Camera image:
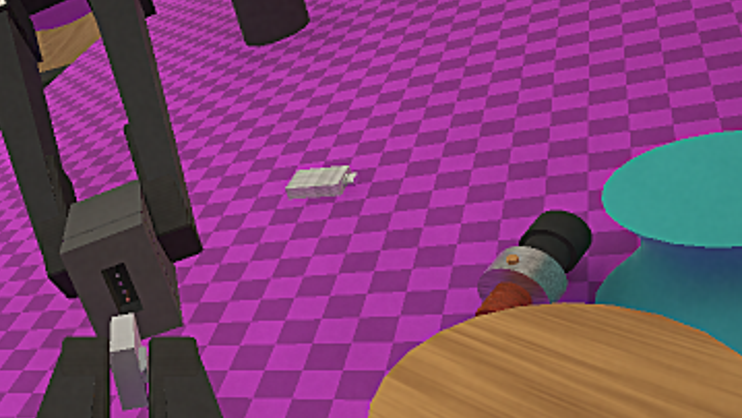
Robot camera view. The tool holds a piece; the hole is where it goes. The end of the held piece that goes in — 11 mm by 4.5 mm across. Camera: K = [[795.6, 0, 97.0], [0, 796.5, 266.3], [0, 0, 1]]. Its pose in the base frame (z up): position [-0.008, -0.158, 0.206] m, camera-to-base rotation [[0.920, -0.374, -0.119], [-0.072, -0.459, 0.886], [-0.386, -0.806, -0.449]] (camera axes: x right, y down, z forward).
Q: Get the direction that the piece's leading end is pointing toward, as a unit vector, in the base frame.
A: [0.08, 0.99, -0.11]
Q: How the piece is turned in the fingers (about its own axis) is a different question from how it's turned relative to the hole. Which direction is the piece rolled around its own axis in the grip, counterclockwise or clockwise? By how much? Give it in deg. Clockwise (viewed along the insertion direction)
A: counterclockwise, 13°
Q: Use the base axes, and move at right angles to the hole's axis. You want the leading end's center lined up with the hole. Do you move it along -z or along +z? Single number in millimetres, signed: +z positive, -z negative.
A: 4.6
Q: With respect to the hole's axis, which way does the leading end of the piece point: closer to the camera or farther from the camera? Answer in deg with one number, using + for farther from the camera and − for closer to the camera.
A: -1
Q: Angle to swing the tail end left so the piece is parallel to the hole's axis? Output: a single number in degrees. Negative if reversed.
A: 0
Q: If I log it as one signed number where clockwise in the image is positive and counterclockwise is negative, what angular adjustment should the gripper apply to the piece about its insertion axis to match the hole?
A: -9°
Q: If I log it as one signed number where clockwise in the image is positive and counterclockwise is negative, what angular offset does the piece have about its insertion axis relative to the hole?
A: 9°
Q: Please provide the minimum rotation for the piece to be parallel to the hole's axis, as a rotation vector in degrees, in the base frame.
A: [-1, 0, 1]
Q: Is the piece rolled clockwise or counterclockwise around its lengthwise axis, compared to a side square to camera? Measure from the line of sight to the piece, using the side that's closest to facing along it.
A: counterclockwise
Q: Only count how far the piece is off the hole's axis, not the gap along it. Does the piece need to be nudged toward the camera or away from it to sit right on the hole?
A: Toward it
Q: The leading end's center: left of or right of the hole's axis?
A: right
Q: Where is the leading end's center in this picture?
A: (128, 338)
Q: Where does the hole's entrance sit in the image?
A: (122, 290)
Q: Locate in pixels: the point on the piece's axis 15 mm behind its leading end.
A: (128, 378)
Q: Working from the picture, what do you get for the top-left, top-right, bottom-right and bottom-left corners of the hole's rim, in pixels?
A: (100, 270), (123, 262), (144, 309), (121, 317)
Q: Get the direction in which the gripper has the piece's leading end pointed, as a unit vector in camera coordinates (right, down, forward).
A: [0.04, -0.40, 0.92]
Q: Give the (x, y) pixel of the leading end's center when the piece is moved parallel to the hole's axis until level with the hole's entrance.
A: (128, 309)
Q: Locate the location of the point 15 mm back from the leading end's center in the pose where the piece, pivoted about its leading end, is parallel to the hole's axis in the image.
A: (128, 376)
